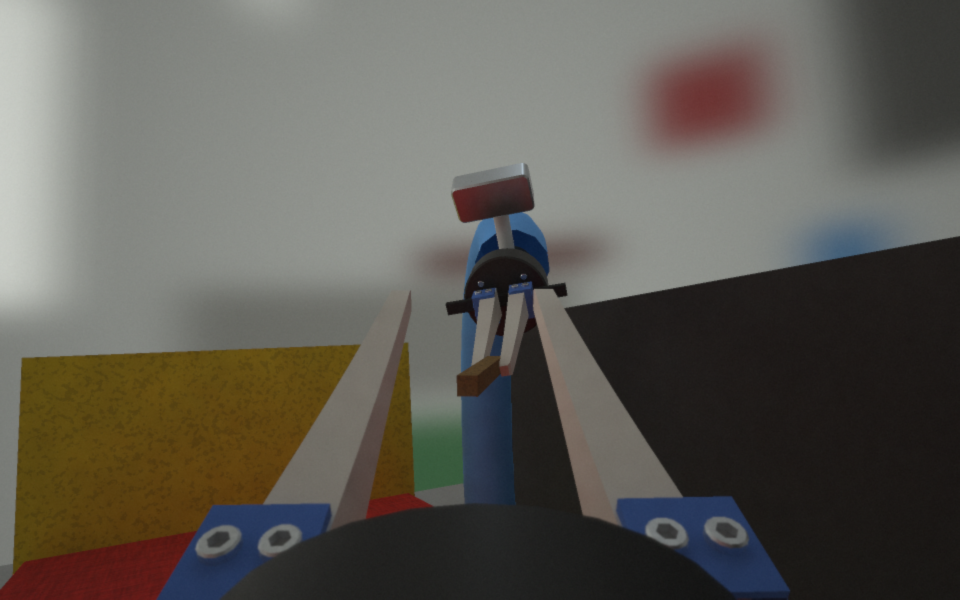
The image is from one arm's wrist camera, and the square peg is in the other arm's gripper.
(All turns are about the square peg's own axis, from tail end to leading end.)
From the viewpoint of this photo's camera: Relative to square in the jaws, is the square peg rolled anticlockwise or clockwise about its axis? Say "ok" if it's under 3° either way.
Clockwise

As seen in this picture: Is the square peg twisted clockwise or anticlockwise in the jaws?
Clockwise
